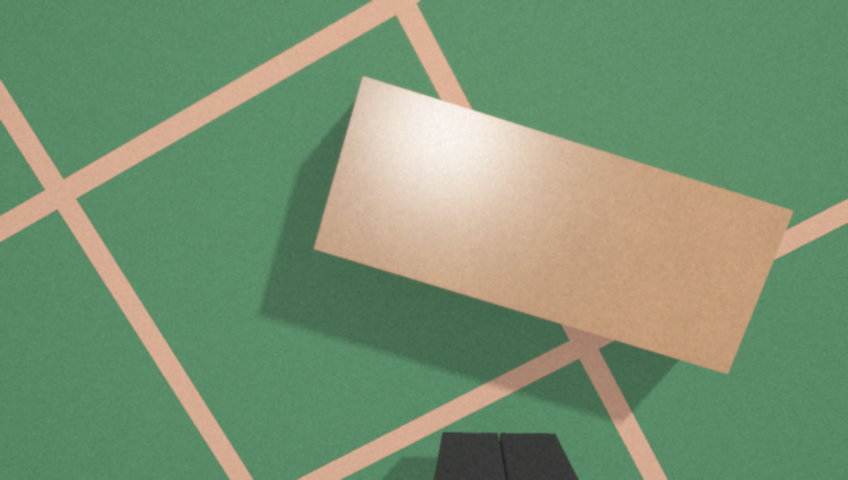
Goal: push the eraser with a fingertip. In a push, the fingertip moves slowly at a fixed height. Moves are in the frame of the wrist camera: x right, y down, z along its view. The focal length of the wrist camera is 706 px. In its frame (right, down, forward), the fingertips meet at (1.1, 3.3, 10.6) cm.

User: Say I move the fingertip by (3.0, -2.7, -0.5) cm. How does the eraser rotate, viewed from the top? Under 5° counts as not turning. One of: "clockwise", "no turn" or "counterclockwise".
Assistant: counterclockwise

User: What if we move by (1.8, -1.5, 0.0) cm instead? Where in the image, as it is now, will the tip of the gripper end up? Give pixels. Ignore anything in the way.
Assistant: (615, 358)

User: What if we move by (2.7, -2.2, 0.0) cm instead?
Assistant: (676, 309)
